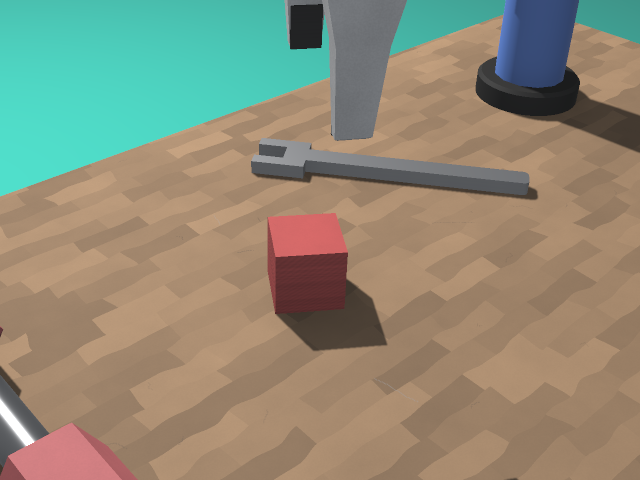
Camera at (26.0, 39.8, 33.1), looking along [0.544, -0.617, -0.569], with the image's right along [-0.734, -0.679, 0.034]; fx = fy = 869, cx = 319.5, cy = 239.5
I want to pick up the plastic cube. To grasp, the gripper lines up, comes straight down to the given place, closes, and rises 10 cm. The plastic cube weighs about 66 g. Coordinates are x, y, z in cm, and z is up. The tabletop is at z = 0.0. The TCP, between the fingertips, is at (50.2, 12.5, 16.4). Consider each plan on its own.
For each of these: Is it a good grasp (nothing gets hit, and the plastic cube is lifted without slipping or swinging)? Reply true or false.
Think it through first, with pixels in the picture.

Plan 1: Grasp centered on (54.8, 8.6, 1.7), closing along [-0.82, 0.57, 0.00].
Open fingertips: (290, 227) and (319, 315)
Their height above the table: 1.7 cm
Way in: clear.
The fingers overlap it by 2.5 cm from their tips.
Width at the pads: 4.2 cm
Once gripped, the pads press on it head-on.
Weight: about 66 g
Center of mass: (305, 262), 0.1 cm horizontally from the middle of where it's gripped
The pads can hold that.
Answer: true

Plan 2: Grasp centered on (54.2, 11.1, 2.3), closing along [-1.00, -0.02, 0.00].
Open fingertips: (228, 251) and (341, 316)
Their height above the table: 2.3 cm
Way in: clear.
The fingers overlap it by 1.9 cm from their tips.
They meet a corner or a slope.
That's too steep for friction to hold.
Answer: false
